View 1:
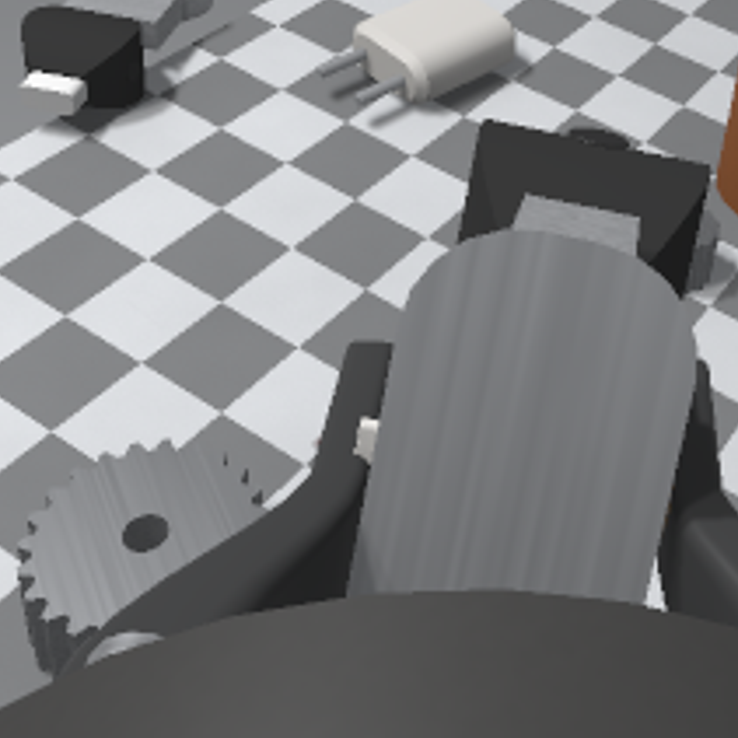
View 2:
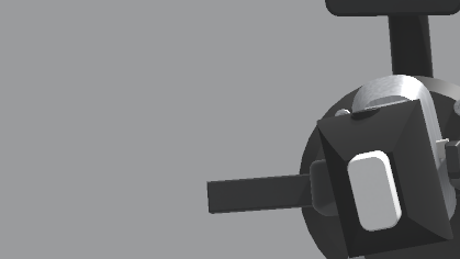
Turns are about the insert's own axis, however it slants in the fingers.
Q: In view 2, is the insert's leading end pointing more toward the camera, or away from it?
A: Toward

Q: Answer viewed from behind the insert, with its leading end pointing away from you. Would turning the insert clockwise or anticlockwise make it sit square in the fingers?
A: Anticlockwise

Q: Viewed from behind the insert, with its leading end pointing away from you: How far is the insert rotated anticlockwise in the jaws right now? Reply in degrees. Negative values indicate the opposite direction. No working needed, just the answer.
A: -7

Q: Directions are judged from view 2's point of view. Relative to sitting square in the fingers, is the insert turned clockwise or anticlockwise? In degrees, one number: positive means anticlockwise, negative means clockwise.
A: 7
